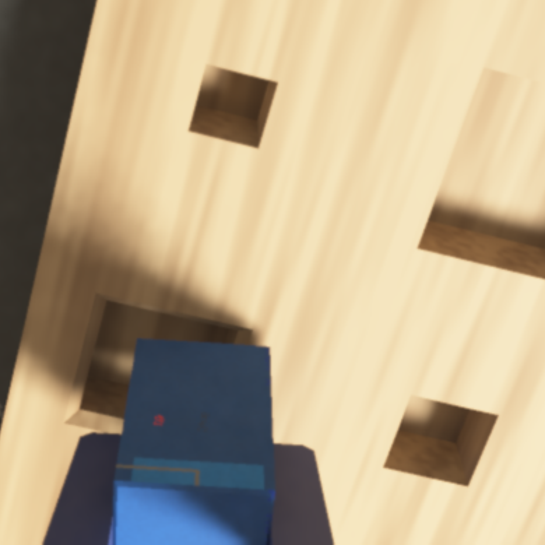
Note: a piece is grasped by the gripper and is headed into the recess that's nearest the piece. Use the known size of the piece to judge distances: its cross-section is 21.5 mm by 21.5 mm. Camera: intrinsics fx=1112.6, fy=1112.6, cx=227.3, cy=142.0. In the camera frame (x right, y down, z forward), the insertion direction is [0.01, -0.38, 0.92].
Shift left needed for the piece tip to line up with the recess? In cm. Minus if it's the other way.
0.75
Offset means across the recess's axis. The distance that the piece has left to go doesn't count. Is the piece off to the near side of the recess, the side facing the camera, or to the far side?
far
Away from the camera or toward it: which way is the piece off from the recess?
away
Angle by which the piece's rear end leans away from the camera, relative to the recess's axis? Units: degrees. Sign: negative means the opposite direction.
1
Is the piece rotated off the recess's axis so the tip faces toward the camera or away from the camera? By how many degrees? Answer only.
Toward, 1 deg
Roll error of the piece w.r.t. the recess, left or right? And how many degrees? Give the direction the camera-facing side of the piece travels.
Left, 11 deg
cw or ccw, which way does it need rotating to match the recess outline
cw
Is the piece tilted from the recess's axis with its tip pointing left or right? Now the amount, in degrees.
0 deg
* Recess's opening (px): (156, 377)
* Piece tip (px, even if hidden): (200, 395)
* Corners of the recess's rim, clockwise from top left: (105, 306), (238, 336), (204, 444), (77, 416)
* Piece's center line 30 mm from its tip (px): (192, 525)
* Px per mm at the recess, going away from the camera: 5.1
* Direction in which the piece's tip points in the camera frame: [0.02, -0.40, 0.92]
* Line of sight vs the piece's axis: 37 deg
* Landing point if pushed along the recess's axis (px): (200, 389)
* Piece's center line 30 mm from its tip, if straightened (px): (193, 521)
